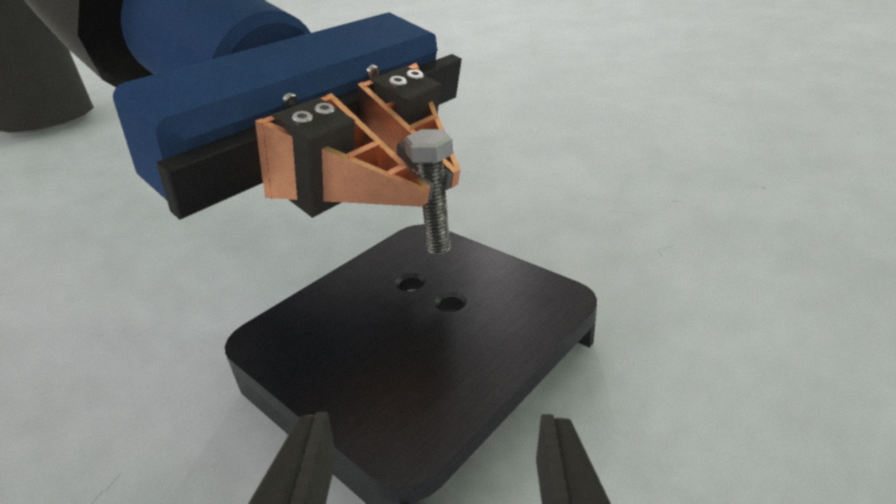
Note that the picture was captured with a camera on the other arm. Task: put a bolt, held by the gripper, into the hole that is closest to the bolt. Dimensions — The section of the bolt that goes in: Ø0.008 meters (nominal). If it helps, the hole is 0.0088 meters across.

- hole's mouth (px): (450, 301)
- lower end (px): (438, 248)
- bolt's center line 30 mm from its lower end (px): (430, 164)
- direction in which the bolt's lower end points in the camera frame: [0.07, 0.83, 0.55]
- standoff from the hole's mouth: 23.0 mm
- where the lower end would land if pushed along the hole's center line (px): (444, 303)
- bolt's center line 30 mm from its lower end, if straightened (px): (430, 164)
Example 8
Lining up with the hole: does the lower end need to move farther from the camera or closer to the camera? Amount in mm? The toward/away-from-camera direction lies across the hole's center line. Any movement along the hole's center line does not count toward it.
farther, 0.6 mm
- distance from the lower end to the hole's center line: 2.3 mm
